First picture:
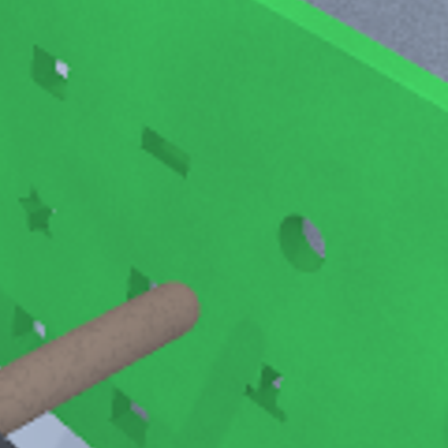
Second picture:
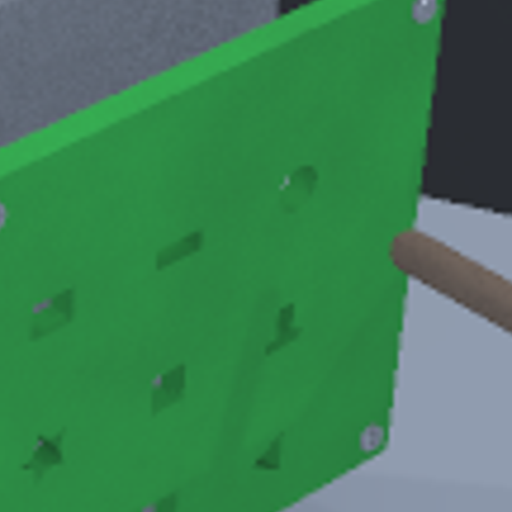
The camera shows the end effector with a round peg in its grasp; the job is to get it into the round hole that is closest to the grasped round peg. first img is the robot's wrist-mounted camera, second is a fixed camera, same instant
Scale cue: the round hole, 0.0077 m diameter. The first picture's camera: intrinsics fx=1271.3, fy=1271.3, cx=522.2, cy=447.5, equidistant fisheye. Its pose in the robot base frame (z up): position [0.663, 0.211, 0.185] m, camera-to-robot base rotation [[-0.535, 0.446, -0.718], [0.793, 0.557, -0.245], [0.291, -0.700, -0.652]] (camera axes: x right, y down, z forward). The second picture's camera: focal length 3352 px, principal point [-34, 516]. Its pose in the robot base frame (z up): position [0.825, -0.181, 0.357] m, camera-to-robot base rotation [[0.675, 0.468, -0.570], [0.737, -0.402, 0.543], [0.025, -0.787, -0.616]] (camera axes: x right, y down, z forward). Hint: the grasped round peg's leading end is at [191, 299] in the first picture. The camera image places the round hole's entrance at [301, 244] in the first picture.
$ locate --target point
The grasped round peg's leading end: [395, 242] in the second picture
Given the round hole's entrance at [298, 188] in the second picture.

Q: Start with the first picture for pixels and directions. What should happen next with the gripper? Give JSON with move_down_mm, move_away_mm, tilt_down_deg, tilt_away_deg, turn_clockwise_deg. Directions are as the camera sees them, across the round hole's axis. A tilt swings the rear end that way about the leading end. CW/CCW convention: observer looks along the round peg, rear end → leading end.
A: {"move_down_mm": 0.2, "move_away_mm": 0.1, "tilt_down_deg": 0, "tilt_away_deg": 0, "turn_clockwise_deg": 0}

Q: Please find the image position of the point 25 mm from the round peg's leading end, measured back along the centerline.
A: [19, 393]

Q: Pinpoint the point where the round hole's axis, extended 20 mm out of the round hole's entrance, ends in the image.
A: [185, 305]

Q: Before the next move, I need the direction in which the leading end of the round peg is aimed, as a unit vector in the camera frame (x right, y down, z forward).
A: [0.54, -0.45, 0.72]

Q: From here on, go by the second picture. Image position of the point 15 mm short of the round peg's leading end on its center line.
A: [476, 287]

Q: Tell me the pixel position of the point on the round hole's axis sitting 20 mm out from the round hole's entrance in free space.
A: [401, 246]

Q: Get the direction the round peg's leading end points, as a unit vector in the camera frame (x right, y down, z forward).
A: [-0.68, -0.47, 0.57]

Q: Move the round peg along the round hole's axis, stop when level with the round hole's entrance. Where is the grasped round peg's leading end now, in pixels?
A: [298, 187]

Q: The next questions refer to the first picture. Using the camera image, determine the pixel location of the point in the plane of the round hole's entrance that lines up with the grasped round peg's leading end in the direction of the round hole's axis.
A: [301, 242]
